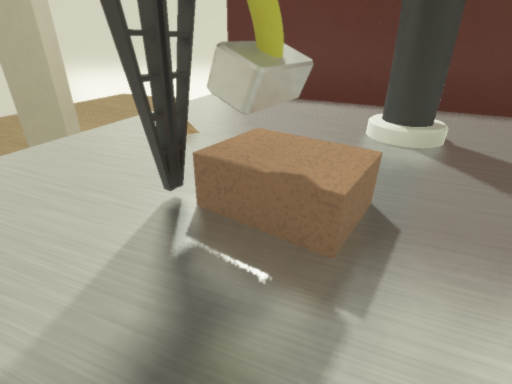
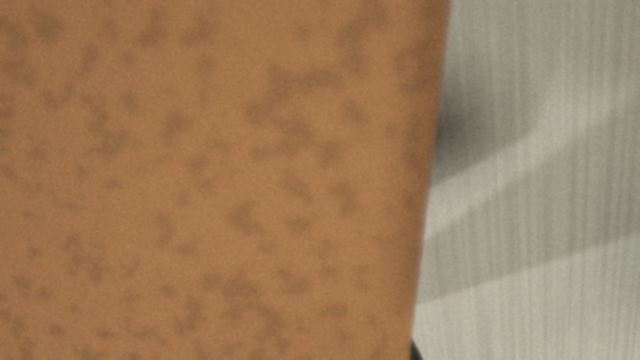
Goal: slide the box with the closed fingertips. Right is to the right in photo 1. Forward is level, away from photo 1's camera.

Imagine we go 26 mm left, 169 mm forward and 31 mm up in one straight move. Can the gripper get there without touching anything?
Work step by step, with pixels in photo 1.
Path of the gripper's tip: [173, 187] to [184, 101]
Height above the table: 8 mm to 39 mm
Nothing is in the way.
Answer: Yes.
